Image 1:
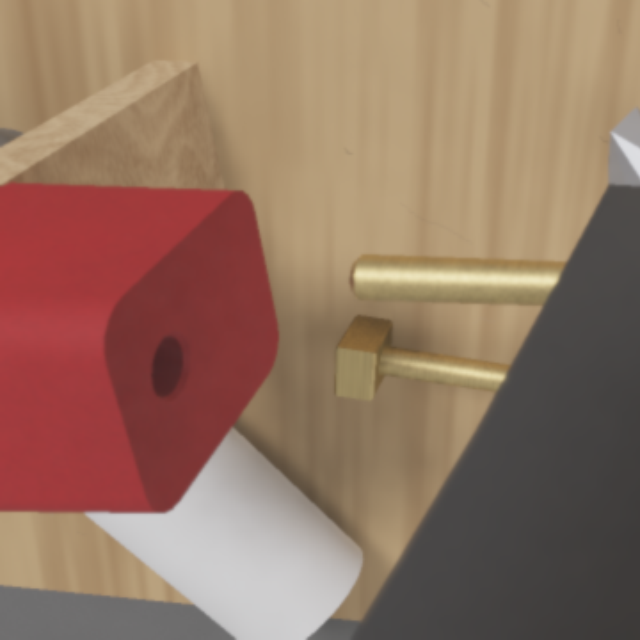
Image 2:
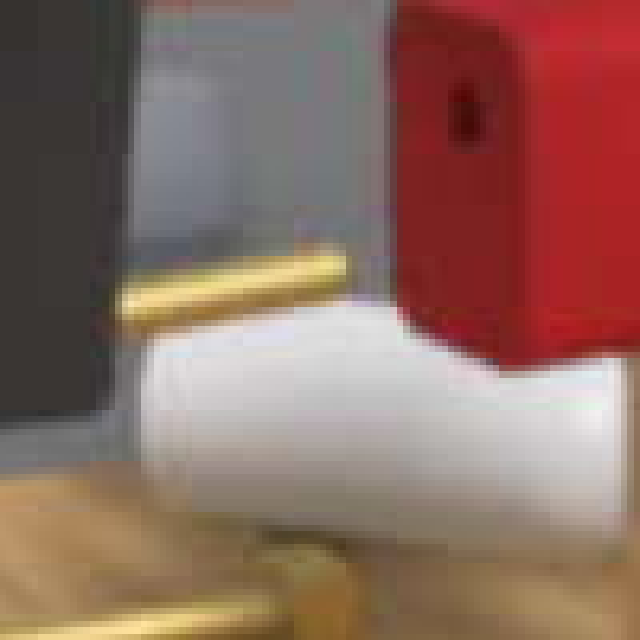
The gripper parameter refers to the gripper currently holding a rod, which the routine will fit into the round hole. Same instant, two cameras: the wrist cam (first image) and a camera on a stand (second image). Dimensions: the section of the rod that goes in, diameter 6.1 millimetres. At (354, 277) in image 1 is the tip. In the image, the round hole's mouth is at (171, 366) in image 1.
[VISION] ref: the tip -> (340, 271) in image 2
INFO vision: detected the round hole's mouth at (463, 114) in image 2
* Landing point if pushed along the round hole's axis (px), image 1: (214, 273)

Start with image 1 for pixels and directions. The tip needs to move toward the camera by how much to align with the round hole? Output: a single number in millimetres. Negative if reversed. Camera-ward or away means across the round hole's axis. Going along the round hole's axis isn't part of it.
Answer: +8

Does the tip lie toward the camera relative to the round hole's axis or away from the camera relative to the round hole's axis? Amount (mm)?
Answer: 8 mm away
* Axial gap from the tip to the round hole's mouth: 18 mm
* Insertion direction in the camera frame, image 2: [0.89, -0.19, 0.41]

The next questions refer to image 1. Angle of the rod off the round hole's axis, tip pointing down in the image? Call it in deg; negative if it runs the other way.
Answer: 0

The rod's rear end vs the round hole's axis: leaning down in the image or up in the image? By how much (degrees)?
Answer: 0°
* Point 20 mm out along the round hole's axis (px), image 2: (294, 140)

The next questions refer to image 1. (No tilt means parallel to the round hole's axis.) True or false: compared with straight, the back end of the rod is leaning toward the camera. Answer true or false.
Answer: false
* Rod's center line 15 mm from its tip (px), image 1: (472, 280)
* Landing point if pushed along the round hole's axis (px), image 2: (491, 246)

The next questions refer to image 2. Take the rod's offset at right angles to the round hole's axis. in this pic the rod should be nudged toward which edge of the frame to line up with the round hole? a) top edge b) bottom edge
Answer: a

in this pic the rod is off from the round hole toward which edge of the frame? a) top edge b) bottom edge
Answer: b
